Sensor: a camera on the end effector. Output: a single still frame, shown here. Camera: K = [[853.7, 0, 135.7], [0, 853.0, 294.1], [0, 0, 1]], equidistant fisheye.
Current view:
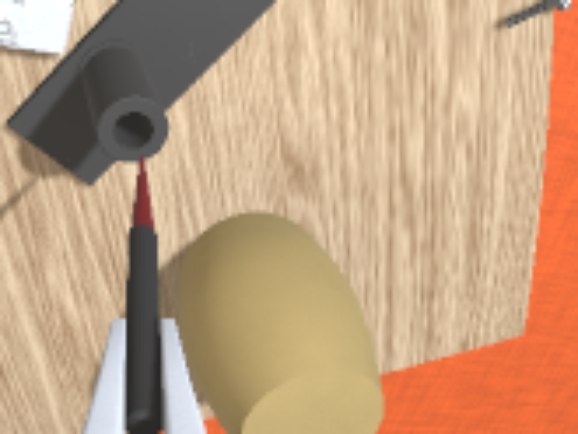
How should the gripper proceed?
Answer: Tilt the gripped object's tail end 8 degrees to the right and 4 degrees away from the viewer, pivoting on its tip. Shift the gripped object 3.3 mm toward the viewer. Then guide it straight in.
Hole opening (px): [133, 131]
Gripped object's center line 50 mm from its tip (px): [142, 253]
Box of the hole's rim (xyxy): [112, 112, 153, 149]
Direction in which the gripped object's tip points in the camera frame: [0.00, -0.57, 0.82]
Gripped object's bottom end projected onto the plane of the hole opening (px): [136, 140]
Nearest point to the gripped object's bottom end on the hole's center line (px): [138, 147]
